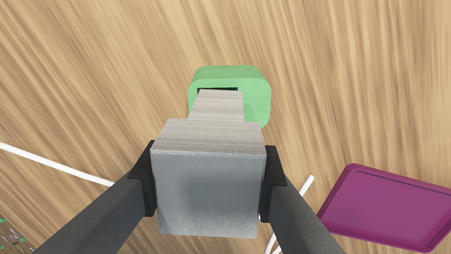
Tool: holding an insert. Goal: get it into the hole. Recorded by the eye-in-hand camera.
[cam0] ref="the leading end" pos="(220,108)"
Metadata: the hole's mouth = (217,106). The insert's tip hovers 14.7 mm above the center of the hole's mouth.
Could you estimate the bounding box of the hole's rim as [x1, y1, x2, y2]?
[196, 87, 237, 125]
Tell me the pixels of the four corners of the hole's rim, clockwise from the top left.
(196,87), (237,87), (237,124), (199,125)
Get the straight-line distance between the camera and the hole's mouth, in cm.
19.5 cm
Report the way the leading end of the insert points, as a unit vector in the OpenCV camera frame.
[0.03, -0.43, 0.90]
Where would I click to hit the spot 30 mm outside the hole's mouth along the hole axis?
(217,122)
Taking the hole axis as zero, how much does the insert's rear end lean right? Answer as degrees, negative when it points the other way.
-3
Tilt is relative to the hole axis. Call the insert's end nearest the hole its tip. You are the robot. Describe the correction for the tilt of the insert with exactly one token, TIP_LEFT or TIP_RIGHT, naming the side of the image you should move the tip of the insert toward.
TIP_LEFT
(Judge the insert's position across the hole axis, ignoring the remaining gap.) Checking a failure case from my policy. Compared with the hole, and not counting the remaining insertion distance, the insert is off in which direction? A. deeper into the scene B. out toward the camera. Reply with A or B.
B
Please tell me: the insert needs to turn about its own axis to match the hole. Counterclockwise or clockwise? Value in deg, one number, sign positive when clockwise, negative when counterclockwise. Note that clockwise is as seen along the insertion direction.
-3
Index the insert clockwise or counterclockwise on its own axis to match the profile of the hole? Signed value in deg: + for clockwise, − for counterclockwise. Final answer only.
-3
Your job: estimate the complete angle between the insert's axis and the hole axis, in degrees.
3°
